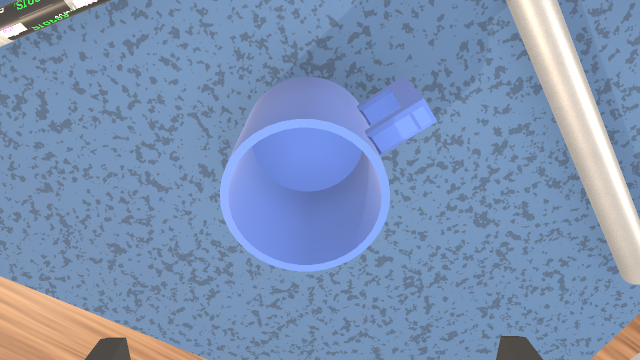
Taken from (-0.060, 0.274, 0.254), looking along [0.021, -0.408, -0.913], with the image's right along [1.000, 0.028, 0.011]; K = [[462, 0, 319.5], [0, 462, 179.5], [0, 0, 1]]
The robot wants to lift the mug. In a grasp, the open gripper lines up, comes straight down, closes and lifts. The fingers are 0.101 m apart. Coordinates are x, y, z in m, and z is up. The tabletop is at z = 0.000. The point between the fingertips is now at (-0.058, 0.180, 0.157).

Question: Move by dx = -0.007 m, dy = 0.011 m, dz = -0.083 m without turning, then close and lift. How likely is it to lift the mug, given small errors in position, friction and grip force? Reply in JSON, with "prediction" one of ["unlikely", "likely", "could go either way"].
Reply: {"prediction": "likely"}

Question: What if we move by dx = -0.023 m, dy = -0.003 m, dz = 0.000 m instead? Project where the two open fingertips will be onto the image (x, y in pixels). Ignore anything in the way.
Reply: (47, 357) and (414, 356)

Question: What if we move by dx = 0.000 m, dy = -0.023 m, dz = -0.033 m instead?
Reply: (171, 329) and (452, 328)

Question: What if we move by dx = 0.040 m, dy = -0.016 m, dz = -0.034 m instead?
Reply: (285, 314) and (566, 313)

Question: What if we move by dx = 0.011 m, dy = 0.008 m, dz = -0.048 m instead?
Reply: (205, 233) and (483, 232)
